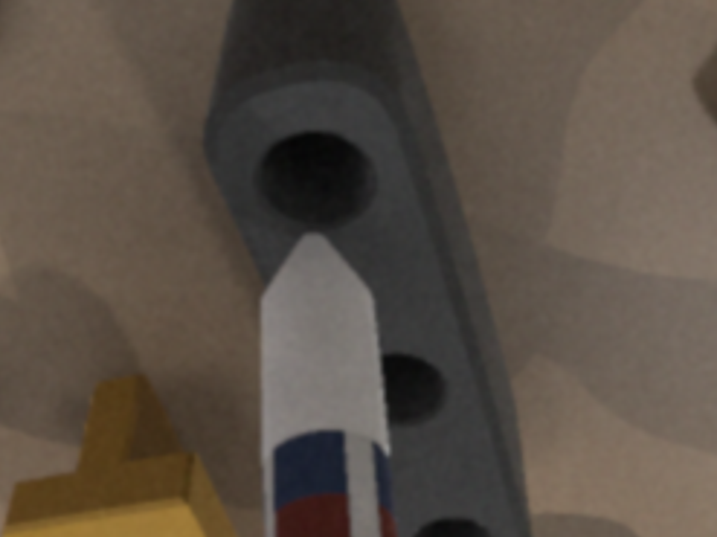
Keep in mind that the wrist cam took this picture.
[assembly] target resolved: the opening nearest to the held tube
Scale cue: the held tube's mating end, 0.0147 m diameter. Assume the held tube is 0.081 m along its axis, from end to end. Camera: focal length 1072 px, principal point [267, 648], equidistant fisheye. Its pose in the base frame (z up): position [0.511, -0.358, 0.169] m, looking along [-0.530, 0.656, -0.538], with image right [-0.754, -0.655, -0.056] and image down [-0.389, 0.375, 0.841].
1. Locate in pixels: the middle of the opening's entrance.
[315, 181]
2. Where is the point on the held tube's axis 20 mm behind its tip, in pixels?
[319, 344]
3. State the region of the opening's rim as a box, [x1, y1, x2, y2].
[258, 133, 371, 226]
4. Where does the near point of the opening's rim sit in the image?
[317, 133]
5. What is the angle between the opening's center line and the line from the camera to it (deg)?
32.4
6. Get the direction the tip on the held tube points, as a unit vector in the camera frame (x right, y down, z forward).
[-0.01, -0.89, 0.46]
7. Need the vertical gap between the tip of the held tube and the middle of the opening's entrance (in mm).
1.3
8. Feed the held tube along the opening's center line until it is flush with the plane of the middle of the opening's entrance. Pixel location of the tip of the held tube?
[313, 237]
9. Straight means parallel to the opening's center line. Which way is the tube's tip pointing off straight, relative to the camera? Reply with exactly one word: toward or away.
toward
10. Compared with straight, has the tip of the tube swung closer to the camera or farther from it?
closer
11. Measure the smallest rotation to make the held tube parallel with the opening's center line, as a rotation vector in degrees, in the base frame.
[1, 6, 0]
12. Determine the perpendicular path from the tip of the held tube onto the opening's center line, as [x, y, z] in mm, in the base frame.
[6.2, -7.2, 0.0]
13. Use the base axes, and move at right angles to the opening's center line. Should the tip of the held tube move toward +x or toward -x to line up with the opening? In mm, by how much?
6.2 mm +x
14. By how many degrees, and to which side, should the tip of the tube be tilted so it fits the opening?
4.0° to the right
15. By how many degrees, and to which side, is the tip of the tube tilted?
4.0° to the left
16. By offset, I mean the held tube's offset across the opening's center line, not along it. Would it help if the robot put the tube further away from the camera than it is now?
No
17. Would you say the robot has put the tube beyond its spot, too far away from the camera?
Yes
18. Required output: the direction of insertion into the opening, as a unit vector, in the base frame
[0.00, 0.00, -1.00]
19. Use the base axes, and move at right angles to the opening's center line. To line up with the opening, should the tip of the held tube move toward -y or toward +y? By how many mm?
7.2 mm -y
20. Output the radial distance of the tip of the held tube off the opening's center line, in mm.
9.5
